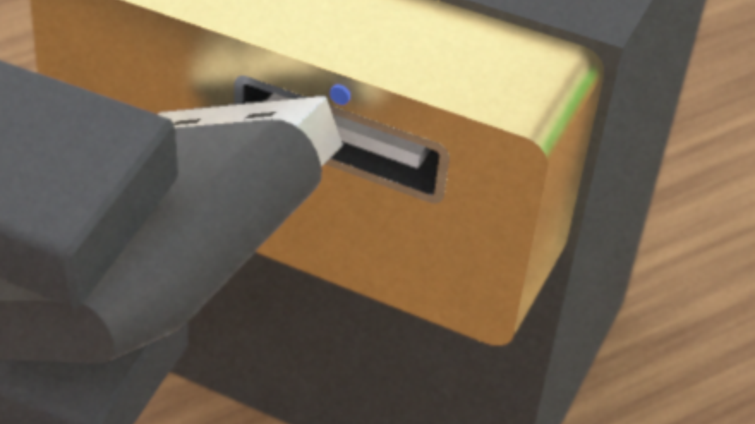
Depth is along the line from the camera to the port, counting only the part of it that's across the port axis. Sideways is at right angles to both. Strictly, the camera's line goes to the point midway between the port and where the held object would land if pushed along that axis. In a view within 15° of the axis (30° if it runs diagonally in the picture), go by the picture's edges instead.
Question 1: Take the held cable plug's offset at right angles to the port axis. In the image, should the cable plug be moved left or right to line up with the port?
Right
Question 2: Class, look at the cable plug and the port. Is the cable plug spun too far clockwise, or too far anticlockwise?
anticlockwise
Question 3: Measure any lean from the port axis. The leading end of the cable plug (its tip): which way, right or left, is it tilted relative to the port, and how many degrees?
Right, 5°
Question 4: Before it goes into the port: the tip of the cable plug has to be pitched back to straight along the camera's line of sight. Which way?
Toward the lens
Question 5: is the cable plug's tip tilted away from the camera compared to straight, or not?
yes
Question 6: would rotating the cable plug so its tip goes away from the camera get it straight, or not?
no
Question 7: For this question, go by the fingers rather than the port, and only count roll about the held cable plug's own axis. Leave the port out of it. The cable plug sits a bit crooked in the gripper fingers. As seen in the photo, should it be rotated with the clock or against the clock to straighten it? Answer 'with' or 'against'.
with
